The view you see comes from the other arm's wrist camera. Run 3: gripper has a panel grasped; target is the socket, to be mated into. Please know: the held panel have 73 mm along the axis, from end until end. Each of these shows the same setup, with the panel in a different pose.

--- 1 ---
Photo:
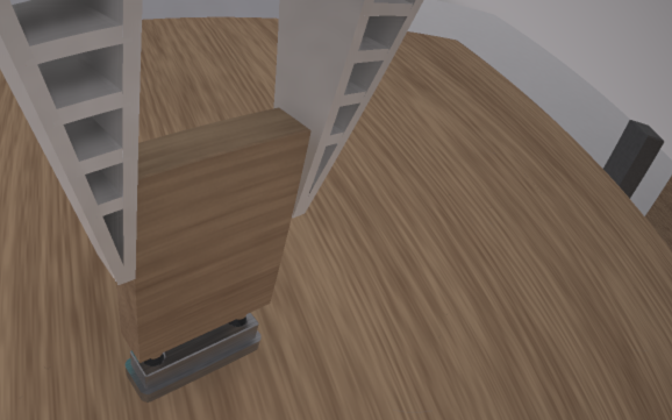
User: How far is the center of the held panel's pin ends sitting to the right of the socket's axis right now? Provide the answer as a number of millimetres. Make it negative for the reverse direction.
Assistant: 0
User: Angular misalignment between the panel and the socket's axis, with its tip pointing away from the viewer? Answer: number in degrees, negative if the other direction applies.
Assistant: 0
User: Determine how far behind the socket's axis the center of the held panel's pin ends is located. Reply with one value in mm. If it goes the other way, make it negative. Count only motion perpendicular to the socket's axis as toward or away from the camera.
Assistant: 0
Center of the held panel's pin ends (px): [196, 331]
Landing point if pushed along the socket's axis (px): [196, 336]

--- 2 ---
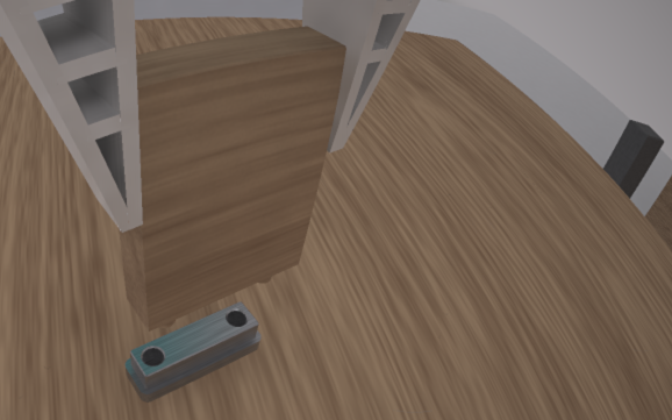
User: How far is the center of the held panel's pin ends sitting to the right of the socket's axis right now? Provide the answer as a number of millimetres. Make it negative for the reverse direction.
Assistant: 4
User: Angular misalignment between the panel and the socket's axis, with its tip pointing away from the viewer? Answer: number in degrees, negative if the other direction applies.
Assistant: 1
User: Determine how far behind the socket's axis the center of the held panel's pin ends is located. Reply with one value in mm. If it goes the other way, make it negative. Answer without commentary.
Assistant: -6
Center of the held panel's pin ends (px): [214, 297]
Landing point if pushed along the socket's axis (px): [207, 351]

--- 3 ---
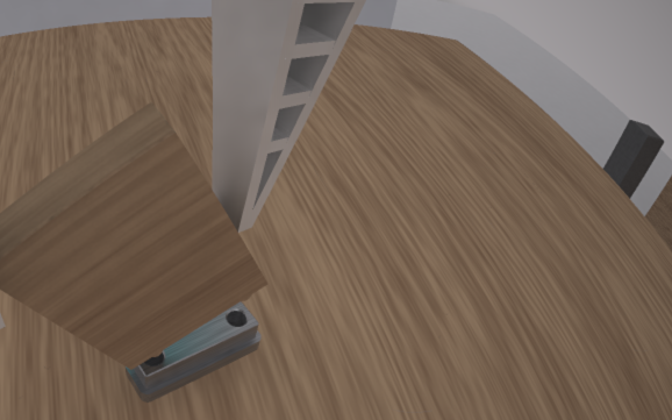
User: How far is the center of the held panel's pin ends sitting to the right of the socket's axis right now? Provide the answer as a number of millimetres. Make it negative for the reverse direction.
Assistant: 0
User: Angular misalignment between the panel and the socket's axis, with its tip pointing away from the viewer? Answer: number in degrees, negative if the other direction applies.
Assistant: 17
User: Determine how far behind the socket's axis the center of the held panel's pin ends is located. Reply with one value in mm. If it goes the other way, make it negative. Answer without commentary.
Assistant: -3
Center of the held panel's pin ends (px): [199, 321]
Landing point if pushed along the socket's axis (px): [196, 342]

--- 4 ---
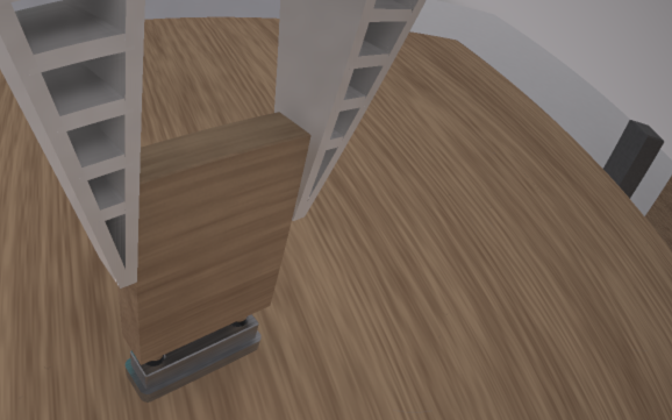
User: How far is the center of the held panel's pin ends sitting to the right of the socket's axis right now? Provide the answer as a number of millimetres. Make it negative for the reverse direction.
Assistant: 0
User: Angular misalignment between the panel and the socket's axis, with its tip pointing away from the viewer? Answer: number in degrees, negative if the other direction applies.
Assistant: 0
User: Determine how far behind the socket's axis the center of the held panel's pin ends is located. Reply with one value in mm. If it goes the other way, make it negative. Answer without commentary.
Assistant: 0
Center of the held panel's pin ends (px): [197, 334]
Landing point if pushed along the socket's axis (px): [197, 335]

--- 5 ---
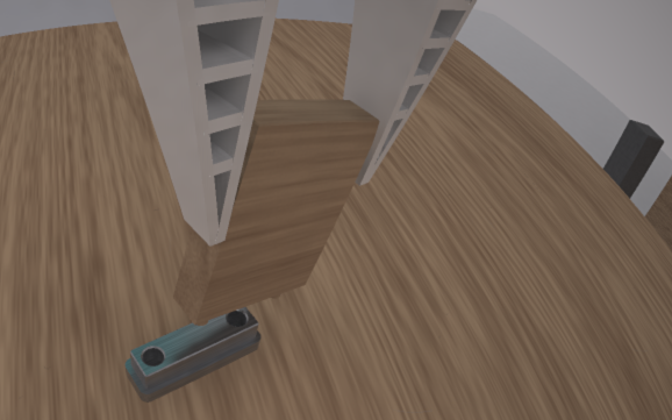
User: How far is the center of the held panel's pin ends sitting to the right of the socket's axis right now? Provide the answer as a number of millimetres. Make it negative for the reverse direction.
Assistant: 12
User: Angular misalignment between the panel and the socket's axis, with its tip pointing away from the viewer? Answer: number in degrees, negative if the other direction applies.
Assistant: -6
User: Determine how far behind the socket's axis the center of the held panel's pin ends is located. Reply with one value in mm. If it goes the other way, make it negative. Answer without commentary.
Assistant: 12
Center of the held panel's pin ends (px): [237, 305]
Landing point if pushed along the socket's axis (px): [235, 314]

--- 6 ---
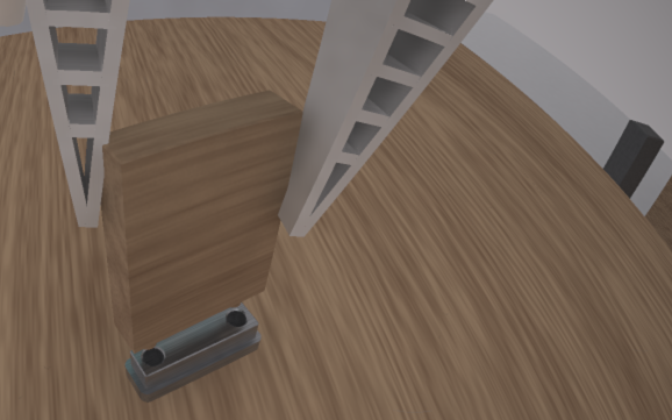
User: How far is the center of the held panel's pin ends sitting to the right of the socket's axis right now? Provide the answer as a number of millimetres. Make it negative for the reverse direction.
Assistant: -2
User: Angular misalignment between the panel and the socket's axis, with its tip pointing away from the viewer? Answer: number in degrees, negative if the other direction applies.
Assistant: 0
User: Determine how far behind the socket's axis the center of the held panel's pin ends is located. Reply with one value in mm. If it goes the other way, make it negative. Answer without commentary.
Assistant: 1
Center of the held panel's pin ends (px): [191, 321]
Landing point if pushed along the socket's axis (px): [190, 333]

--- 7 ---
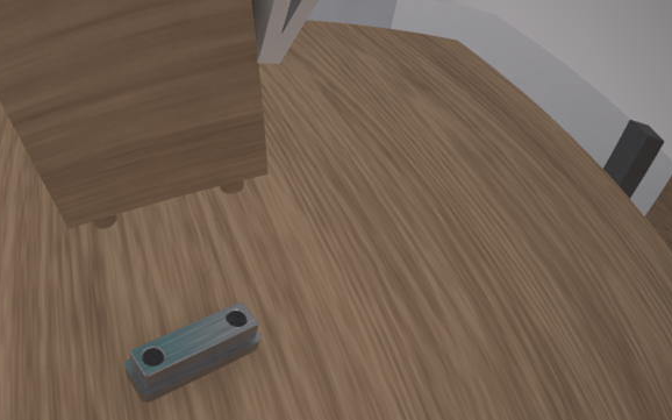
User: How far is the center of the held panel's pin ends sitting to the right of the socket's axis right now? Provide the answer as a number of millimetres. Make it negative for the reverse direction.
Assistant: -10
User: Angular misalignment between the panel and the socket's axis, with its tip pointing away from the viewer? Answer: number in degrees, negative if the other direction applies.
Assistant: 8
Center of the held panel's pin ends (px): [168, 203]
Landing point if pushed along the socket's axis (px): [166, 335]

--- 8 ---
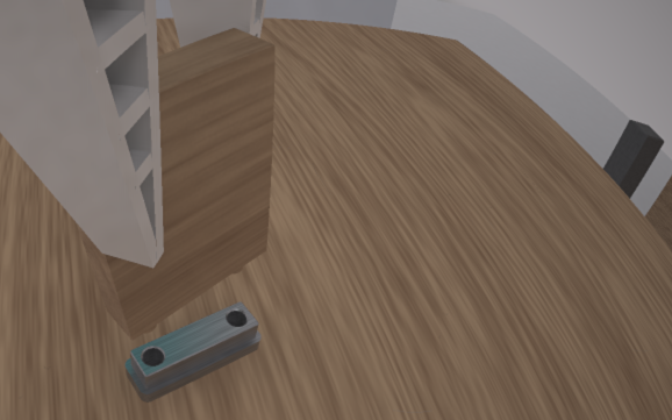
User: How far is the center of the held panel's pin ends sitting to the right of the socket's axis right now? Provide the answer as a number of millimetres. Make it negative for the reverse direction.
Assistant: -3
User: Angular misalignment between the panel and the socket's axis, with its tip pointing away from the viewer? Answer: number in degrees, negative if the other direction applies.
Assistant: 5
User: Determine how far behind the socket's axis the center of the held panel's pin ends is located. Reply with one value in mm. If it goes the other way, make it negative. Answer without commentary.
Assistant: -2
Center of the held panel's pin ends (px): [191, 295]
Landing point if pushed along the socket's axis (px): [188, 339]
